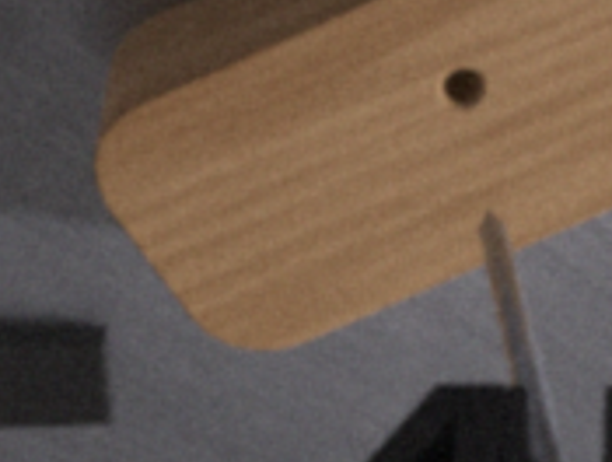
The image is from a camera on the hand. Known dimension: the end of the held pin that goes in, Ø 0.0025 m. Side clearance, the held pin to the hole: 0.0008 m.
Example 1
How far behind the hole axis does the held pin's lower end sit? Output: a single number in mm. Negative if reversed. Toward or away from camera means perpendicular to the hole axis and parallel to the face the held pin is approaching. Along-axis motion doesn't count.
-1.2

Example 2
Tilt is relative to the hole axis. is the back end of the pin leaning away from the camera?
no

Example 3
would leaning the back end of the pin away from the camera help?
yes

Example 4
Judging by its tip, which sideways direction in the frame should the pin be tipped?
Left

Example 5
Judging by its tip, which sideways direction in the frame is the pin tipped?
Right

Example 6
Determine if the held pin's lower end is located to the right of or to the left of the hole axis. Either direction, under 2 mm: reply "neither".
neither
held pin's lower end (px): (488, 210)
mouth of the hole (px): (462, 88)
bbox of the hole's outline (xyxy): [443, 70, 481, 105]
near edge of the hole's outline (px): (456, 71)
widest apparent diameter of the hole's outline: 39 px
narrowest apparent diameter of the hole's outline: 35 px
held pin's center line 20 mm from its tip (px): (515, 331)
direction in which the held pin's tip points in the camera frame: [-0.16, -0.55, 0.82]
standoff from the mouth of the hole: 26.5 mm
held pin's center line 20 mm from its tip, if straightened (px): (529, 344)
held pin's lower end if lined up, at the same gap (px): (503, 217)
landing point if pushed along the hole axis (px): (448, 81)
